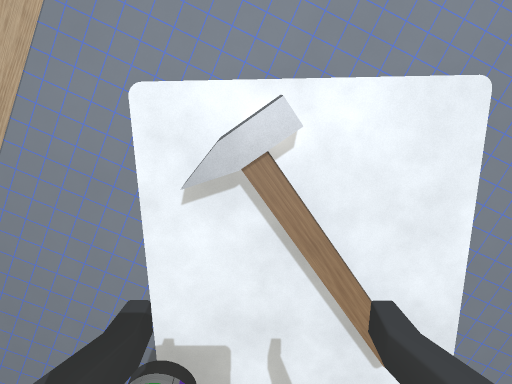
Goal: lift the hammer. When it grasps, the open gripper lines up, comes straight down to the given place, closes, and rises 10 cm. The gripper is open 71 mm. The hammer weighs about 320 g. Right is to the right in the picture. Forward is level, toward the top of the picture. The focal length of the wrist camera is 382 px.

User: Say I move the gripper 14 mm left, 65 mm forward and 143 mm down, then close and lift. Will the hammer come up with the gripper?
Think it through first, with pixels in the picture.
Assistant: Open fingertips: [178, 96] and [290, 97]
Their height above the table: 13 mm
Way in: clear.
The fingers overlap it by 10 mm from their tips.
They meet a corner or a slope.
That's too steep for friction to hold.
Answer: No.

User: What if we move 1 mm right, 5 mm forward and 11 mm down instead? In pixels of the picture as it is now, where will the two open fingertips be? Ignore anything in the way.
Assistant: [161, 285] and [363, 285]

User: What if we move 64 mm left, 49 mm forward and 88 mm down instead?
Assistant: [61, 132] and [201, 133]
